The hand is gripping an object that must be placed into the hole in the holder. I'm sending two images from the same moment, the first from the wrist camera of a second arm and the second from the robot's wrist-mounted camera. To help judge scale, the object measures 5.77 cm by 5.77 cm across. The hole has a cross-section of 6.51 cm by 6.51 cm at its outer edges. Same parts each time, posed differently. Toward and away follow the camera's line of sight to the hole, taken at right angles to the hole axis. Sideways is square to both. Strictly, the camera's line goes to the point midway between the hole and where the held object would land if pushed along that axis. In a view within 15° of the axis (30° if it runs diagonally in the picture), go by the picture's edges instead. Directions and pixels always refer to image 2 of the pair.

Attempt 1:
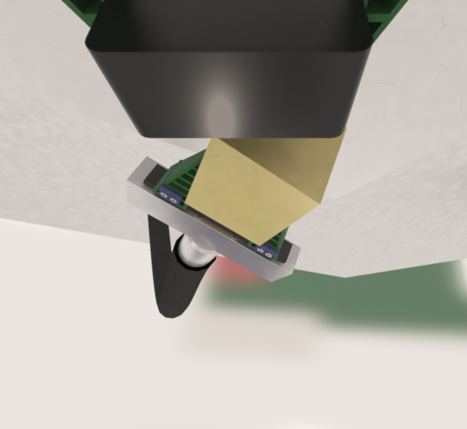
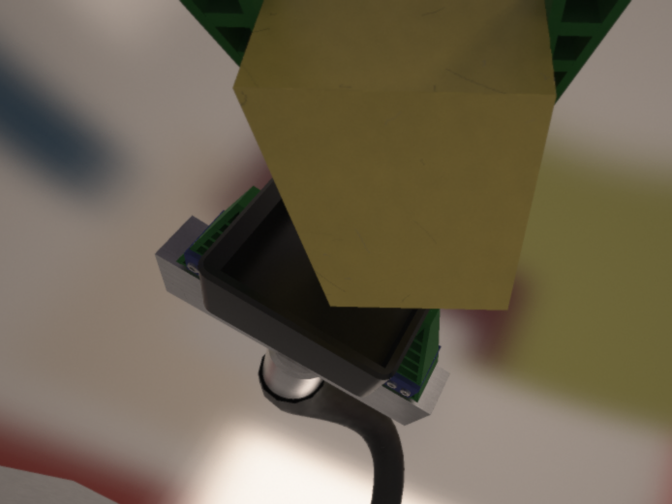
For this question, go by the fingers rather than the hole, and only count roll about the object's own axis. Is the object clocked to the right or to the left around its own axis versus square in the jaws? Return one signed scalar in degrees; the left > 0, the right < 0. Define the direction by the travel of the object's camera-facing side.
0
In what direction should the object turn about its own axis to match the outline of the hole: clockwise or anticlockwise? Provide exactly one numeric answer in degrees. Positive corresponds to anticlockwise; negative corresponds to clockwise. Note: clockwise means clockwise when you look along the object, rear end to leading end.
-22
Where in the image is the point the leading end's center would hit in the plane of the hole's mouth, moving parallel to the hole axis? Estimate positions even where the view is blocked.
[400, 270]

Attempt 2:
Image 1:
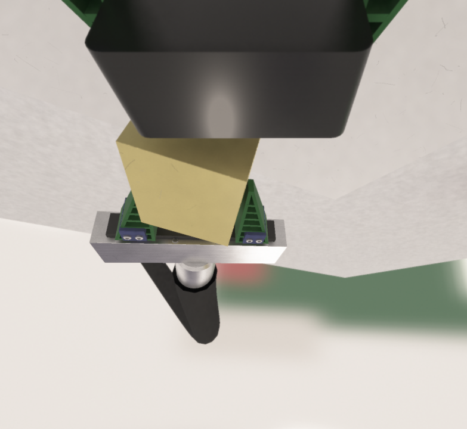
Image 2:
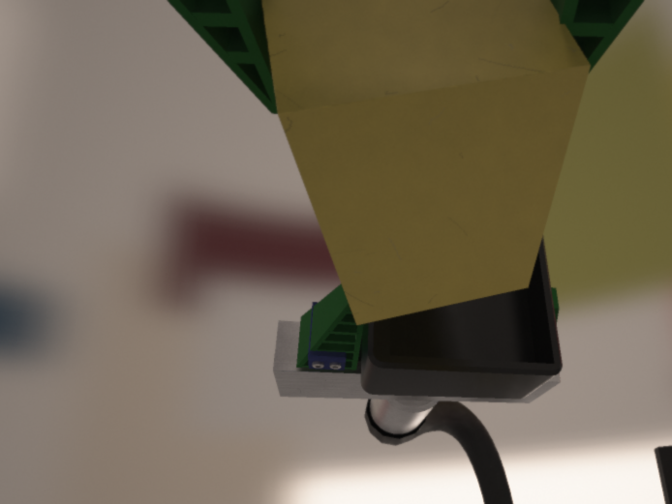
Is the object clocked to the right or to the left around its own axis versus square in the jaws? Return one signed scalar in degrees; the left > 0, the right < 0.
-16
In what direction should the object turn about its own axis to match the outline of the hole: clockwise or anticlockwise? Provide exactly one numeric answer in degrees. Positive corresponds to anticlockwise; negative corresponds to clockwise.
-12
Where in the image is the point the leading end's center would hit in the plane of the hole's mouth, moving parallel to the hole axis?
[413, 270]

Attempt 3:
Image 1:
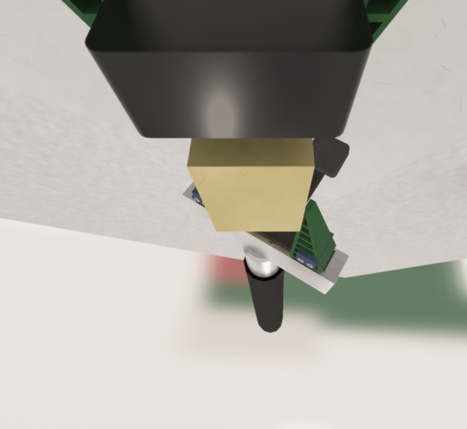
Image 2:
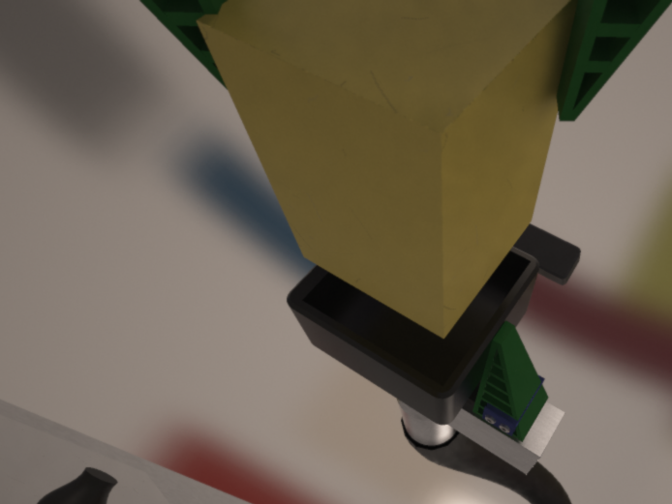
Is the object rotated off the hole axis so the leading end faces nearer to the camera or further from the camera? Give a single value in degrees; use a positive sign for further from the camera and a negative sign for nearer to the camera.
0
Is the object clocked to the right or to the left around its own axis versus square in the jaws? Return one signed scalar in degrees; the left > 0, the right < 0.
32
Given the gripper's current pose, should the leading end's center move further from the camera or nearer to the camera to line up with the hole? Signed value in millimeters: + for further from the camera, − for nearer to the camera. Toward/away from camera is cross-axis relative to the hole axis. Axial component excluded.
-1.8
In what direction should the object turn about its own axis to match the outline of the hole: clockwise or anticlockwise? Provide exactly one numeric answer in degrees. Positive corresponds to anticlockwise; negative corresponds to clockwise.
0
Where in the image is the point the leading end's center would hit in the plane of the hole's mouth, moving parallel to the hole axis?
[423, 276]

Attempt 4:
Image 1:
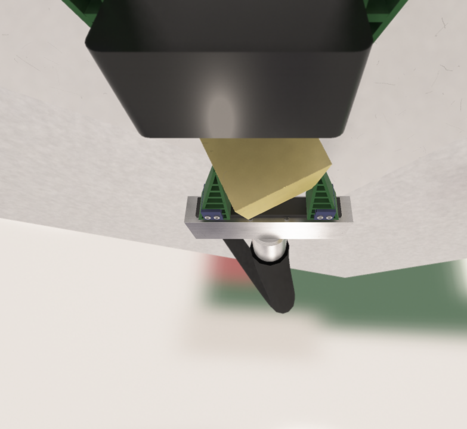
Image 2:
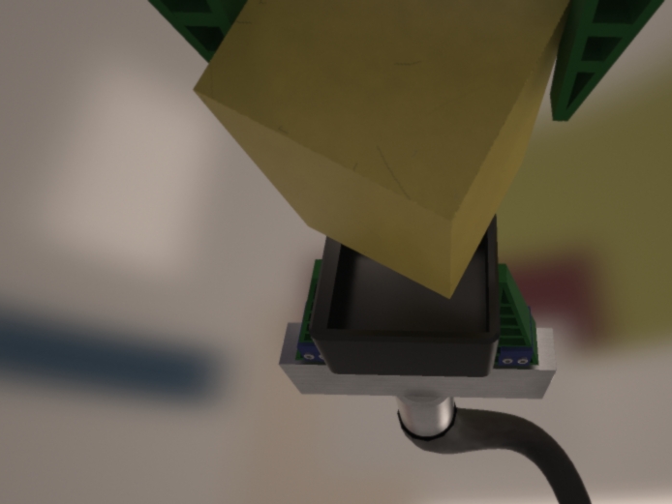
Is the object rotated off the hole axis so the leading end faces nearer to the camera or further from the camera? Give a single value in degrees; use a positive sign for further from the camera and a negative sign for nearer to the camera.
22
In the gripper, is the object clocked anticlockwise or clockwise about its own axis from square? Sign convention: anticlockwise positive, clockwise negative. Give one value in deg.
-26
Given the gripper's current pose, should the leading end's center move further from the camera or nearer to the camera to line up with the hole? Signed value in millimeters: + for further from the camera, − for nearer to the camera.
-3.5
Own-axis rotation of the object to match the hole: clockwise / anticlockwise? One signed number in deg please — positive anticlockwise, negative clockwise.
26
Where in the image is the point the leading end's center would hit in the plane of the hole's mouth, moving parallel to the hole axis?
[421, 258]

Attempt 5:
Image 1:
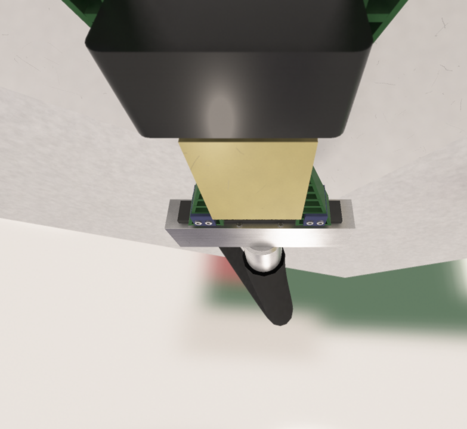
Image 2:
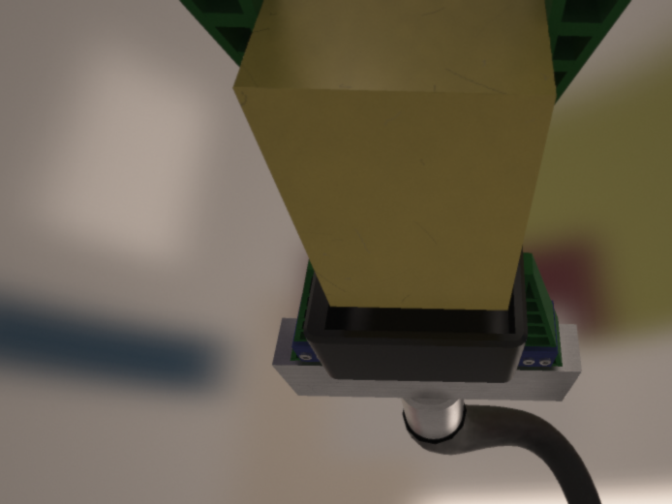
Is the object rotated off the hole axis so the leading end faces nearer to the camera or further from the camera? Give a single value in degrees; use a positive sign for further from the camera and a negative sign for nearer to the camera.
0
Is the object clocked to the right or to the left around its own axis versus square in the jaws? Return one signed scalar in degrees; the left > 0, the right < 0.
0
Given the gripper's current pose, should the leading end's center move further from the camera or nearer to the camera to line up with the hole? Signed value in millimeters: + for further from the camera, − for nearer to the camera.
0.0
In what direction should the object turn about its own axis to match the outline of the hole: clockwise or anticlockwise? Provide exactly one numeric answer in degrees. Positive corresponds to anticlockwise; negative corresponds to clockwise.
0
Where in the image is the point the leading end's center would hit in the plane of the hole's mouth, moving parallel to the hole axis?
[424, 254]

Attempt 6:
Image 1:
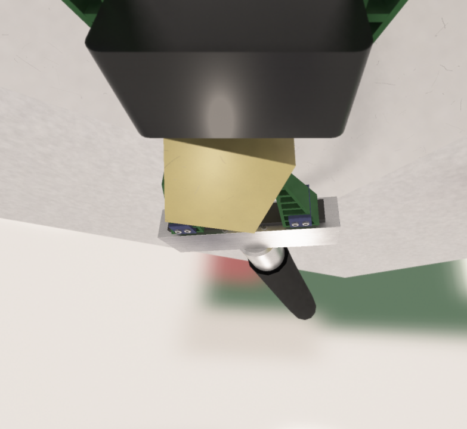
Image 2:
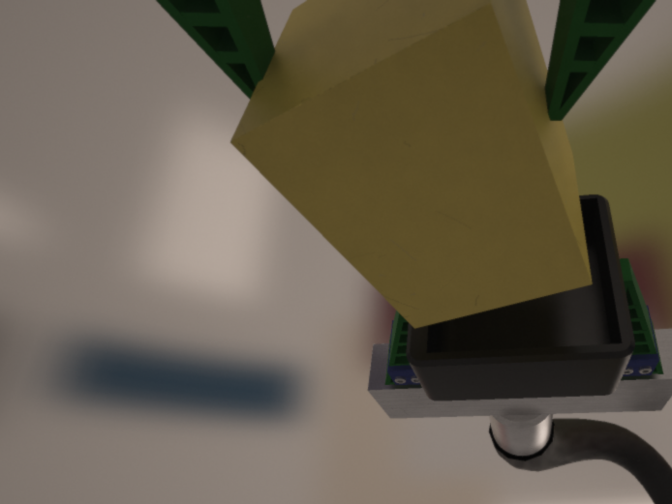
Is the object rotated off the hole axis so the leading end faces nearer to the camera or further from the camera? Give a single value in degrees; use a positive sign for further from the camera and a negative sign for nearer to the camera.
-4
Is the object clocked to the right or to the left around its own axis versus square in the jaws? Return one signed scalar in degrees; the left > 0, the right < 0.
1
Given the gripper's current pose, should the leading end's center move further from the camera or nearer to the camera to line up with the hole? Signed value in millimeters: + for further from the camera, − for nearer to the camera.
-0.5
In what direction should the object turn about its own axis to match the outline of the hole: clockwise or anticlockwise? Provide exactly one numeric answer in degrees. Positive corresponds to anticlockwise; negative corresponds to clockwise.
0
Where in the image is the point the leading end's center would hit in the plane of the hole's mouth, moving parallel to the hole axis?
[498, 271]
